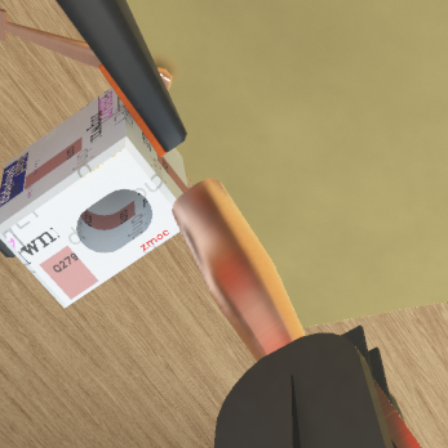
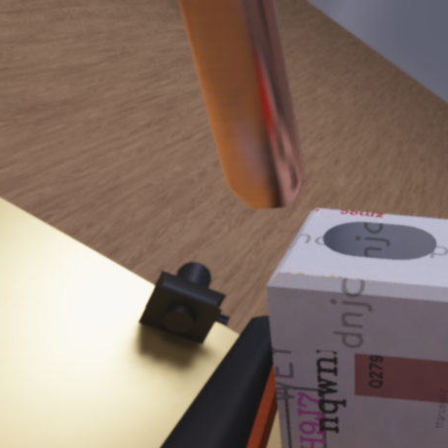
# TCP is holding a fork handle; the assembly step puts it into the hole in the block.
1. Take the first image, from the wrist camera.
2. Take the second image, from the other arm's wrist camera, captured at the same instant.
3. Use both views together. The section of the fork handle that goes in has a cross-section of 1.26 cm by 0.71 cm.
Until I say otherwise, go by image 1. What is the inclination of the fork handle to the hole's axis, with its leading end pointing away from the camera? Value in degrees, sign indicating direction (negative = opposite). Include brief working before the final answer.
If it were straight, the fork handle would be seen about 25° from end-on
It's seen about 22° from end-on
Its rear end leans 25 - 22 = 3° towards the camera, so its leading end points away from the camera
Final answer: +3
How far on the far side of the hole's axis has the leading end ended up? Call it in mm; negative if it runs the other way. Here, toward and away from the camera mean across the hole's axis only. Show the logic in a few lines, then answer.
Image 1: leading end at [195, 195], hole at [114, 221]
Image 2: leading end at [271, 203], hole at [380, 239]
Let g be the gap along the axis, d the offset away from image 1's camera, and s the offset to the right in image 1
s ≈ 18.1 mm
In image 1 it looks -5.1 mm out along the axis: 0.43 g + 0.9 d - 0.08 s = -5.1
In image 2 it looks 5.3 mm out along the axis: 0.89 g + 0.36 d + 0.27 s = 5.3
Solving: g = 2.6 mm, d = -5.3 mm
Final answer: -5.3
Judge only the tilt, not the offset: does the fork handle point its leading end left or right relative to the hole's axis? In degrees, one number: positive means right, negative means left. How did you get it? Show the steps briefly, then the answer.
Leading end at [195, 195]
50 mm back along its center line: [248, 290]
If it were straight, that would be at [217, 311]
The difference has a component of 32.7 px right
At about 5.67 px/mm, that's 32.7 / 5.67 = 5.8 mm
Its rear end leans asin(5.8 / 50) = 7° that way, so its leading end points left
Final answer: -7
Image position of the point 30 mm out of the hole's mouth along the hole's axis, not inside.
[116, 287]
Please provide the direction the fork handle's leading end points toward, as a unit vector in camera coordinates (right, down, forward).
[-0.20, -0.43, 0.88]
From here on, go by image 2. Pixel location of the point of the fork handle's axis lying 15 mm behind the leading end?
[250, 109]
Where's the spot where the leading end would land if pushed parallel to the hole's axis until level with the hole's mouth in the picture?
[272, 217]
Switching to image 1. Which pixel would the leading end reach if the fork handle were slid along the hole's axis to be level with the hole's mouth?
[194, 191]
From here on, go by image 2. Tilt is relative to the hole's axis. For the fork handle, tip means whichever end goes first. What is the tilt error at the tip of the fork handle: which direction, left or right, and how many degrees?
Right, 7°
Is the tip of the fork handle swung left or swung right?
It's swung right.
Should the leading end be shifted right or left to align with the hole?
Right
